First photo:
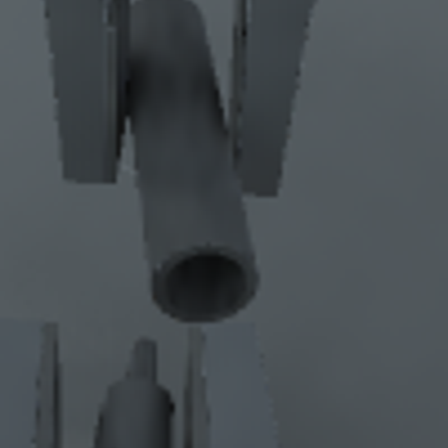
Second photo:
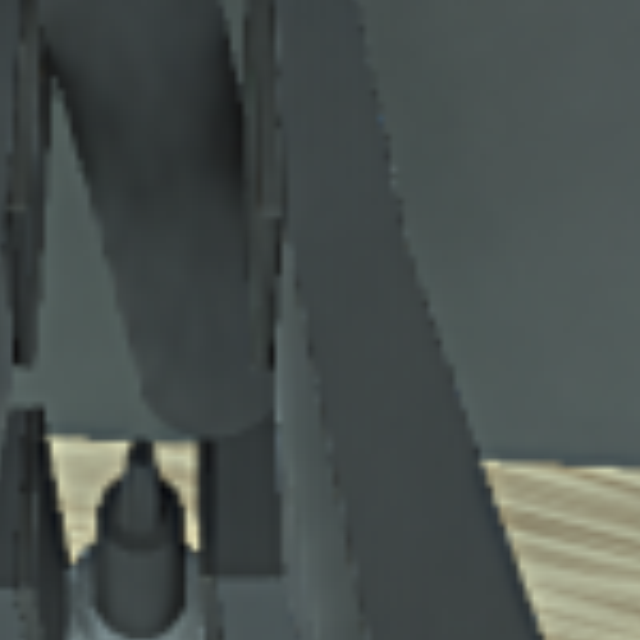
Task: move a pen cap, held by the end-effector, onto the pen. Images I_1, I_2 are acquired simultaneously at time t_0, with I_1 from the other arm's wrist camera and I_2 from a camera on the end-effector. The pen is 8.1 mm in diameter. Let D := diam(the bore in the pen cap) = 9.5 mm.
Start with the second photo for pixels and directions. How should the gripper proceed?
Tilt the pen cap's back end 10° right, pivoting on its leading end. Shift the pen cap 6 mm left and 1 mm towards the camera. Then guide it straight on.
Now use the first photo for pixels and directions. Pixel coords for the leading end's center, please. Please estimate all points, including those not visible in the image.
(205, 285)
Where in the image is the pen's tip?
(145, 346)
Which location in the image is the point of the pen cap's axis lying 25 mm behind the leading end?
(182, 149)
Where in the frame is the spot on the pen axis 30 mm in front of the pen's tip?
(167, 171)
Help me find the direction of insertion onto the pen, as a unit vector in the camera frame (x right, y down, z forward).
[-0.11, 0.52, -0.85]
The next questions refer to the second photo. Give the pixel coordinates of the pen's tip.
(141, 452)
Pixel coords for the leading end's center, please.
(216, 367)
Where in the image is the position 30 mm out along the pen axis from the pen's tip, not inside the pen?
(144, 206)
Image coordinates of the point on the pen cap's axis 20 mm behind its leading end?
(176, 199)
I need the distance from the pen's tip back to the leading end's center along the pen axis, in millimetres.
11 mm
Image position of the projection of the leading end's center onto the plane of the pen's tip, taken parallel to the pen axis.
(212, 449)
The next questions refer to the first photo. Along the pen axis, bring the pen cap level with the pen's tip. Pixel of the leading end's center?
(199, 353)
